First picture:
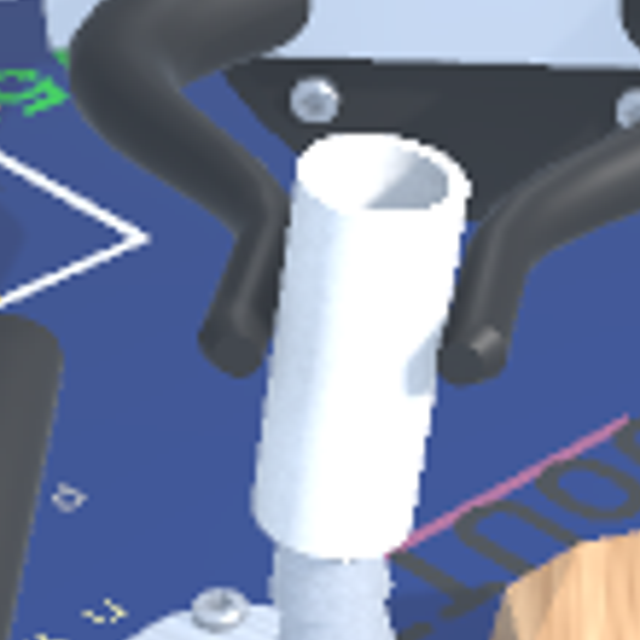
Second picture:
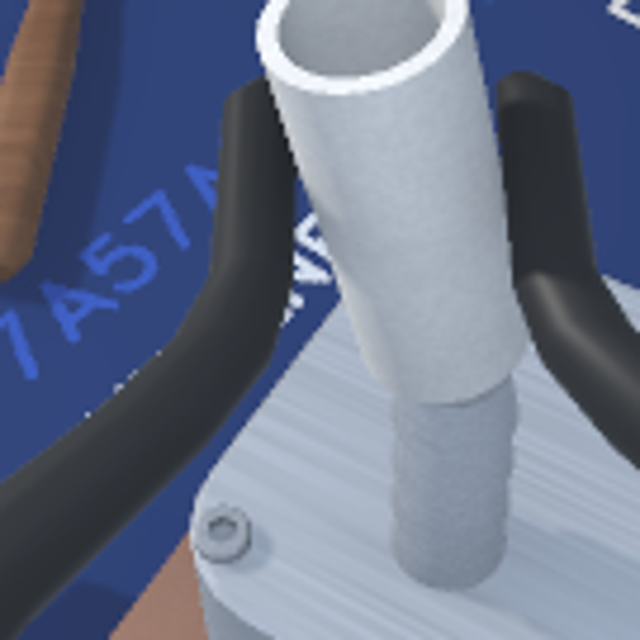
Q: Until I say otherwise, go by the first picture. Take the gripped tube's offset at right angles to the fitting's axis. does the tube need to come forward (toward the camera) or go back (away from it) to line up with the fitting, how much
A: back, 1.5 mm
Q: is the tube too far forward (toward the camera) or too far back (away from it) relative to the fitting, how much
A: too far forward, 1.5 mm
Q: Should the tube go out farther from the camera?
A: Yes
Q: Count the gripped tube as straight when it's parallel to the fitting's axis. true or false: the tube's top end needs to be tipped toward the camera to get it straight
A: false
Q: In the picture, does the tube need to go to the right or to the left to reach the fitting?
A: It needs to go to the left.
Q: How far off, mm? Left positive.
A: -0.6 mm
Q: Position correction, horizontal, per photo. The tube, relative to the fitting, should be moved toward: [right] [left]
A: Left
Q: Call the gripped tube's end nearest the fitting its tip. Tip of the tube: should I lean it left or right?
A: Right.
